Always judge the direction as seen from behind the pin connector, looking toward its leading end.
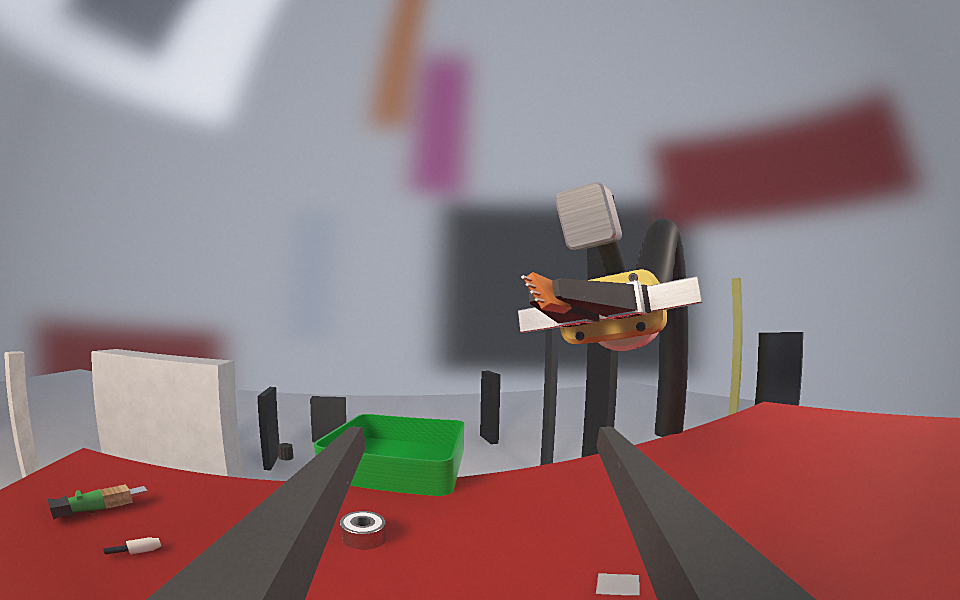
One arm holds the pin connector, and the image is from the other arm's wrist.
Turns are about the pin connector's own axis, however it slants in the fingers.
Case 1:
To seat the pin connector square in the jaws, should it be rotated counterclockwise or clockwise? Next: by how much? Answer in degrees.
24° counterclockwise
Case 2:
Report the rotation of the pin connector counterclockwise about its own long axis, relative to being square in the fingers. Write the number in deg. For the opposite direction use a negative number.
-24
